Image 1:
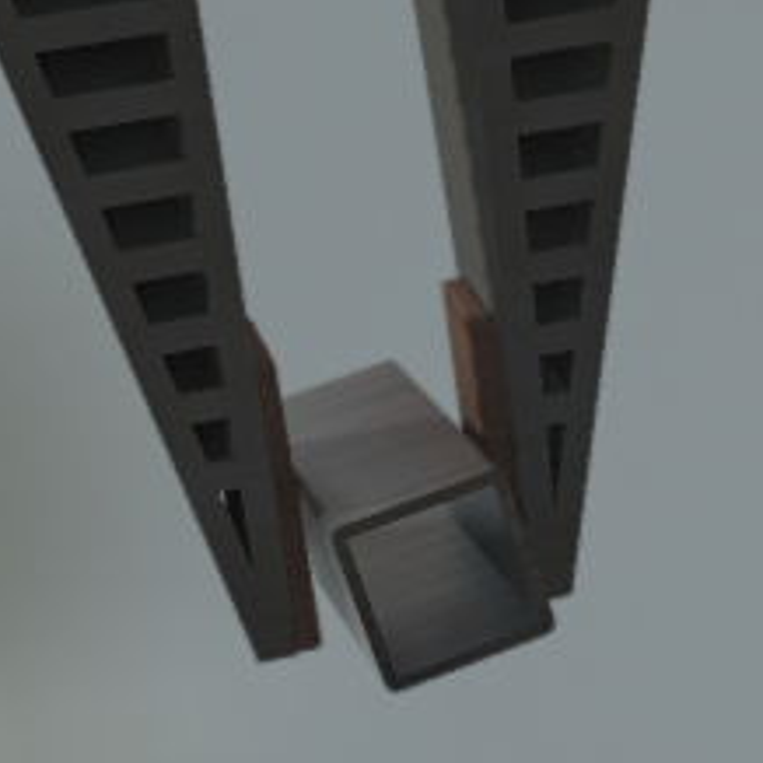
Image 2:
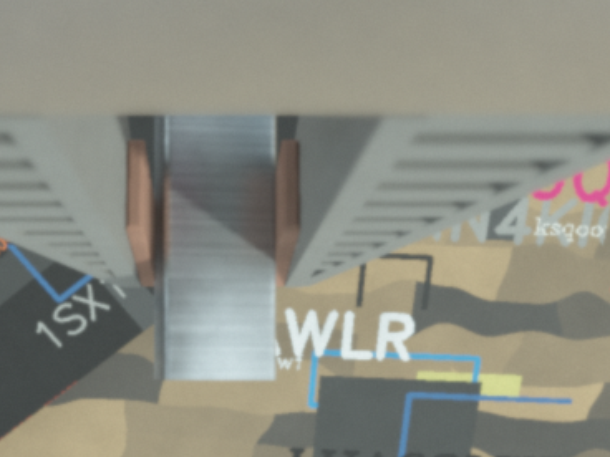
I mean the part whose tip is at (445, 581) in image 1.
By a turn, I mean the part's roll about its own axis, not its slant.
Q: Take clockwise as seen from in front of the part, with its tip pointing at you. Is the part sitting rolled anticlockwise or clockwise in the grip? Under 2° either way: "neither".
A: anticlockwise

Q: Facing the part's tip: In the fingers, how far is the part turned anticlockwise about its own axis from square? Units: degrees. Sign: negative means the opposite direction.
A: +9

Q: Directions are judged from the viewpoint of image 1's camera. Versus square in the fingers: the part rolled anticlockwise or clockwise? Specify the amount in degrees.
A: anticlockwise, 9°
